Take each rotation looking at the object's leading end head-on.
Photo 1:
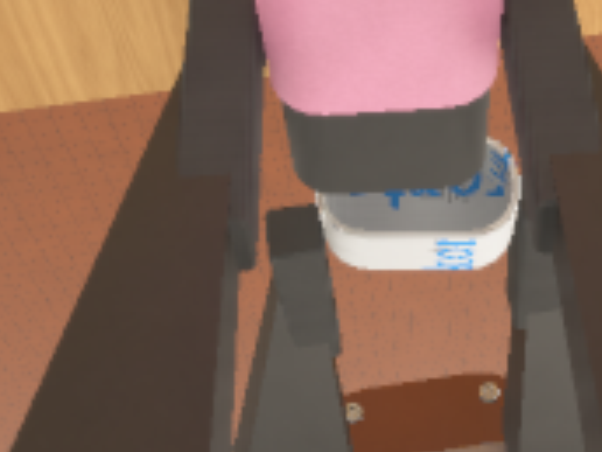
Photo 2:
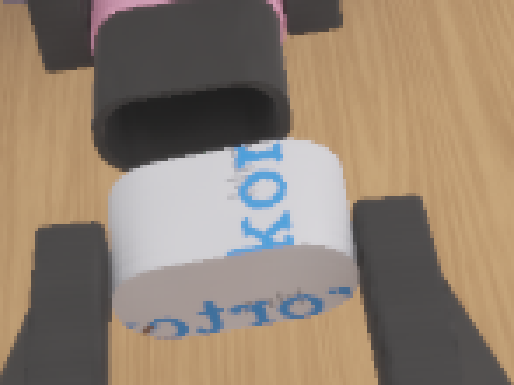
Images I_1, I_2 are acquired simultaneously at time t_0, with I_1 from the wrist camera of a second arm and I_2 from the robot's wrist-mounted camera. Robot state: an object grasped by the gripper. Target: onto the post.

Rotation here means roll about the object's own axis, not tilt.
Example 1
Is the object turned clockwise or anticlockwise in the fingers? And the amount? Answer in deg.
clockwise, 9 degrees
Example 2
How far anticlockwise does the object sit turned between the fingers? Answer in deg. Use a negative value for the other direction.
-9
